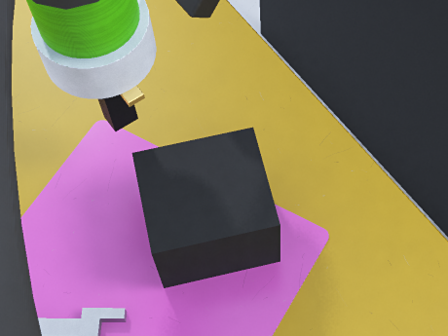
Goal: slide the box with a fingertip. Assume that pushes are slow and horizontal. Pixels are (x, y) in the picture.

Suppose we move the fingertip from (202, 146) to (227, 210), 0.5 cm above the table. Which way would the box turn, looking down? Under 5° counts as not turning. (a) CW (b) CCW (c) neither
a
